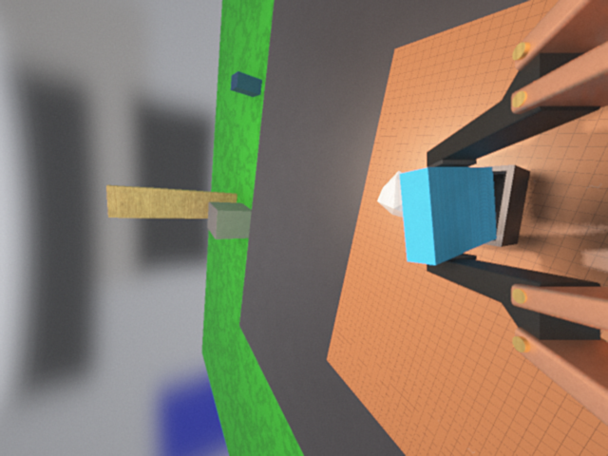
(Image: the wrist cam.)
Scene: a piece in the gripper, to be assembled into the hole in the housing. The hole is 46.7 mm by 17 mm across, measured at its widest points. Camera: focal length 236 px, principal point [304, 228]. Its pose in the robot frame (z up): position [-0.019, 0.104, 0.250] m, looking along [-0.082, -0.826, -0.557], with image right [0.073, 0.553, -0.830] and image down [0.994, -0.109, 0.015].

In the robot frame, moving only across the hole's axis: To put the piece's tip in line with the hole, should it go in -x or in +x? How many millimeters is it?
-x, 2.5 mm
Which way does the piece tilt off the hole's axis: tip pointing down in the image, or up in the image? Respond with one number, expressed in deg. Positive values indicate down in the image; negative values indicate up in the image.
-7
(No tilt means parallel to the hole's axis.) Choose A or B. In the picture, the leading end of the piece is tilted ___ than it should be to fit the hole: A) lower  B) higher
B
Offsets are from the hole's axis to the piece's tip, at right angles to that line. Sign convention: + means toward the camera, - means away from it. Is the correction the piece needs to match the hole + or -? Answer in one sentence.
The correction is -.
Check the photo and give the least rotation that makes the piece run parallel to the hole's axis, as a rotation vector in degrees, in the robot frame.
[-2, -7, 0]
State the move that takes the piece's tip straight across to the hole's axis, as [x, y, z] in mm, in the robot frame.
[-2.5, -10.5, 0.0]
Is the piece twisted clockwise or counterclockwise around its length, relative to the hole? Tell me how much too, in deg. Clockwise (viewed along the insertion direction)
counterclockwise, 8°
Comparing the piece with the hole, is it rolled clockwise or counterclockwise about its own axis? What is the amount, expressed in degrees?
counterclockwise, 8°
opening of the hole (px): [484, 205]
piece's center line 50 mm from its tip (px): [440, 212]
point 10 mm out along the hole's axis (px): [478, 205]
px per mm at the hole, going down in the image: 1.4
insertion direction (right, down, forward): [0.83, -0.02, 0.56]
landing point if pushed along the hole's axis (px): [501, 206]
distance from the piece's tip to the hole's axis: 10.8 mm
